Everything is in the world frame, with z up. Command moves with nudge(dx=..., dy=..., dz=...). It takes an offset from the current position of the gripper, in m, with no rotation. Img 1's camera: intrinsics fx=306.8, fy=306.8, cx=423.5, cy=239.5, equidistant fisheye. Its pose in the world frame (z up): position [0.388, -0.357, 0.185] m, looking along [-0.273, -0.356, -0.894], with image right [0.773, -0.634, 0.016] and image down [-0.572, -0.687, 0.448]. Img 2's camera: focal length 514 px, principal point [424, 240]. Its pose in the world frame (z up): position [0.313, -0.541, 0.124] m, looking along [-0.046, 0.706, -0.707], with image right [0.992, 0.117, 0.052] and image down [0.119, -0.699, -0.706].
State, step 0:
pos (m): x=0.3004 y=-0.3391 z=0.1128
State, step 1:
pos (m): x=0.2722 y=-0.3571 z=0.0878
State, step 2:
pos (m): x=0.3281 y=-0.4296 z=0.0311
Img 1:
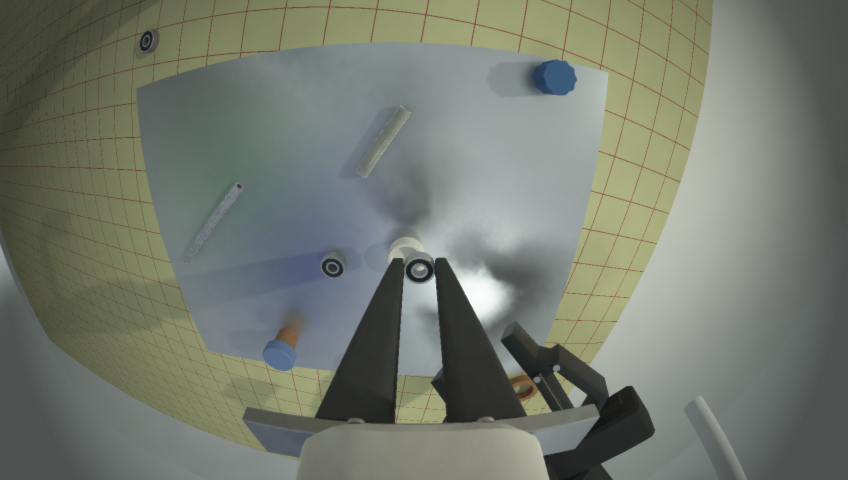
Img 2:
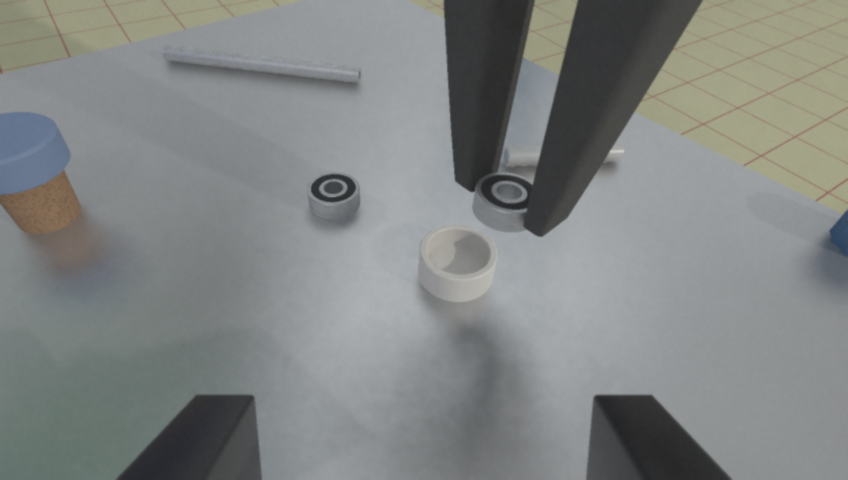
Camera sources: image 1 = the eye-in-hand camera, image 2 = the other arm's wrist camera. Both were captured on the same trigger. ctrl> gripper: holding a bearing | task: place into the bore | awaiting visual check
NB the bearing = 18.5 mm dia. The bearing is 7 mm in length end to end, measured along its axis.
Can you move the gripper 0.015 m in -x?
nudge(dx=-0.0150, dy=0.0000, dz=0.0000)

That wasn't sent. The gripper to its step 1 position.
nudge(dx=-0.0559, dy=0.0725, dz=0.0567)
